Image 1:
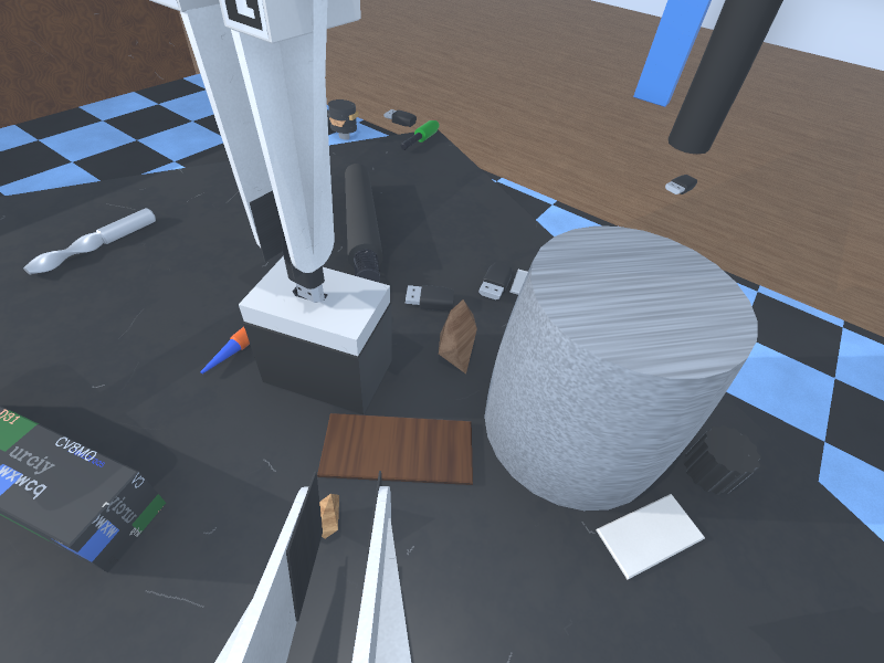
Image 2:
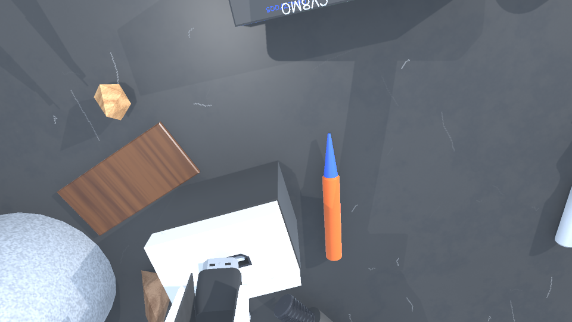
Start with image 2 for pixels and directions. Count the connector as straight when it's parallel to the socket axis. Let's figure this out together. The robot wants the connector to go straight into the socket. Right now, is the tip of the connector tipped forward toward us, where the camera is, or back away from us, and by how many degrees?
Forward toward us, 2 degrees.

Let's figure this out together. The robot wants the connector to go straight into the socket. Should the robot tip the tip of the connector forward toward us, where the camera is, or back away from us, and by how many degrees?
Back away from us, 2 degrees.

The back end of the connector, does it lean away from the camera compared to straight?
Yes

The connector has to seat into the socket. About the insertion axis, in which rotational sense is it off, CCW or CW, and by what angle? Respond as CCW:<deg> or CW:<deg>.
CW:16

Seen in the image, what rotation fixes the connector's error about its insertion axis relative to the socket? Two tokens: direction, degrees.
anticlockwise 16

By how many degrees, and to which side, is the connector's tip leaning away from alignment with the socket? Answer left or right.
6 degrees, left

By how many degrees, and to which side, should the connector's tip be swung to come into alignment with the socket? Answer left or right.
6 degrees, right

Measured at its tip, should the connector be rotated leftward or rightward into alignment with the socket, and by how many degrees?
Rightward, 6°

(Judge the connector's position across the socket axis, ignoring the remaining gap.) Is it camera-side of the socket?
Yes.

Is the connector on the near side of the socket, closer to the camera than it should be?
Yes

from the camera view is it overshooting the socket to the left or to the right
to the left

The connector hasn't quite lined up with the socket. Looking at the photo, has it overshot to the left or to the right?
It has overshot to the left.

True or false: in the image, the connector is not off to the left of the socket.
False
